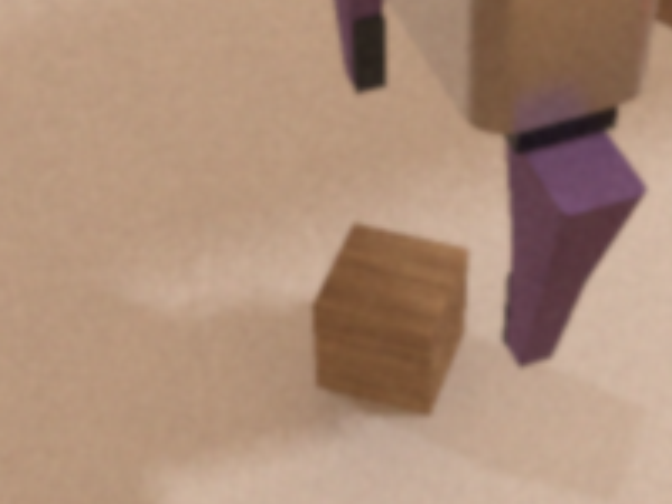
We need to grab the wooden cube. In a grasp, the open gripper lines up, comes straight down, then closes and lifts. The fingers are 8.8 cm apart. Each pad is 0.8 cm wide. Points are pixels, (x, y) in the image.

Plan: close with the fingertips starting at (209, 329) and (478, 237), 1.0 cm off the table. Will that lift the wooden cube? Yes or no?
No
